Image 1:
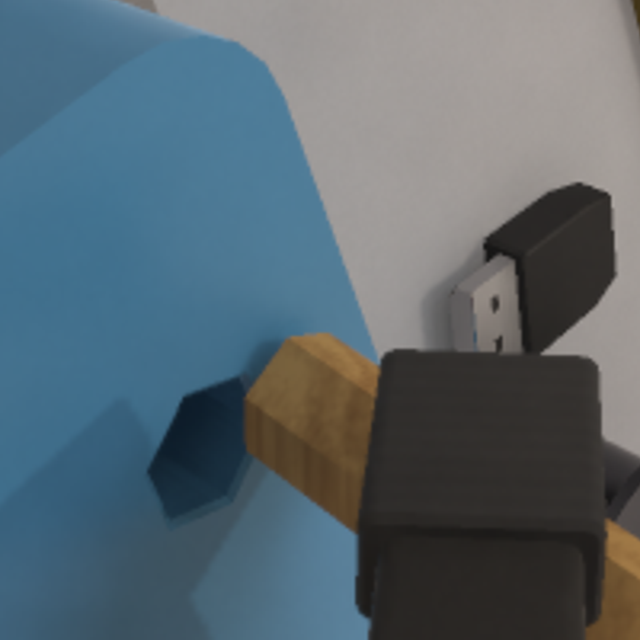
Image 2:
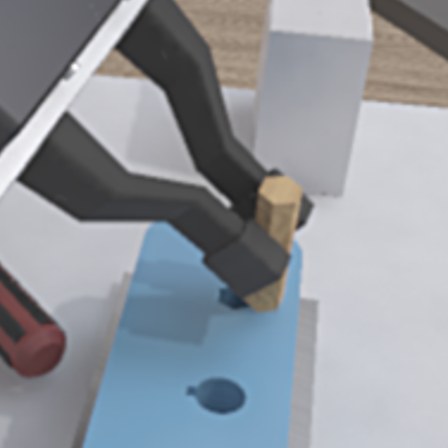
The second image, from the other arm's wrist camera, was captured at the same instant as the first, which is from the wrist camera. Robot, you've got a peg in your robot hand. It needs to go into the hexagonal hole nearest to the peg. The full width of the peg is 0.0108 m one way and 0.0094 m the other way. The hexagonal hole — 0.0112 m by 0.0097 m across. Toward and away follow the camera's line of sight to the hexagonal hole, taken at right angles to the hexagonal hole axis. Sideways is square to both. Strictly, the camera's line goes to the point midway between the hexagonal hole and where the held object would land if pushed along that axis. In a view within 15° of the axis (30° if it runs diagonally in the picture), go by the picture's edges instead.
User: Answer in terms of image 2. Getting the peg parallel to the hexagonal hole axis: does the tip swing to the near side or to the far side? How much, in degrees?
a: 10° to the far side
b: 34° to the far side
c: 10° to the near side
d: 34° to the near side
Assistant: c
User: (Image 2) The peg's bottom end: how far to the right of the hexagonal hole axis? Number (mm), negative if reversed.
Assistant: 7.6
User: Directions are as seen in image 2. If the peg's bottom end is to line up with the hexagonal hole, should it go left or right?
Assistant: left
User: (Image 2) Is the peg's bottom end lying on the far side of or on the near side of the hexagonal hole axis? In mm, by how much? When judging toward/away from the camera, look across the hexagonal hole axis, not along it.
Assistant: near side, 0.7 mm
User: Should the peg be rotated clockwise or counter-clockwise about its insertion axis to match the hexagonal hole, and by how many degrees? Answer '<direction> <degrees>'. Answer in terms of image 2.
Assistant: counter-clockwise 13
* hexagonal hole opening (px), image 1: (209, 449)
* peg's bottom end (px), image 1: (287, 389)
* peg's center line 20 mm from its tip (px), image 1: (470, 520)
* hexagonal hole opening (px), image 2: (236, 295)
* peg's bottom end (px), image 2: (263, 298)
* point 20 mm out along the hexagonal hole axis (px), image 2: (243, 237)
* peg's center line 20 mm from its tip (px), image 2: (271, 248)
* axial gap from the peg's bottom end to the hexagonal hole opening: 1.1 mm
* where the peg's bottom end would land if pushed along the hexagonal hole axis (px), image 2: (263, 301)
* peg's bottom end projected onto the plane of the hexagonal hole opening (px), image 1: (279, 385)
